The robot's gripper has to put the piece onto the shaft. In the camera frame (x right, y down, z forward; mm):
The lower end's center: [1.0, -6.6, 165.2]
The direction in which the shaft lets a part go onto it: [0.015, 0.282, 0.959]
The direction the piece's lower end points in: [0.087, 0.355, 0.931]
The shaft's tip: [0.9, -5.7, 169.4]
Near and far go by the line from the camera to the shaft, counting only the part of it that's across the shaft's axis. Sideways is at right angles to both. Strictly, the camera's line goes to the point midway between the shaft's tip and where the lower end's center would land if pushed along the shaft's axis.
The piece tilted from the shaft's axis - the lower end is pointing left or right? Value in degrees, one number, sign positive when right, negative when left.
4
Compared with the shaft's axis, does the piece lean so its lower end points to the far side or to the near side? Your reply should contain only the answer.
Near side
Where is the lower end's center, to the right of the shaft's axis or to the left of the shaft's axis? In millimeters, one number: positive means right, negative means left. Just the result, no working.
0.1
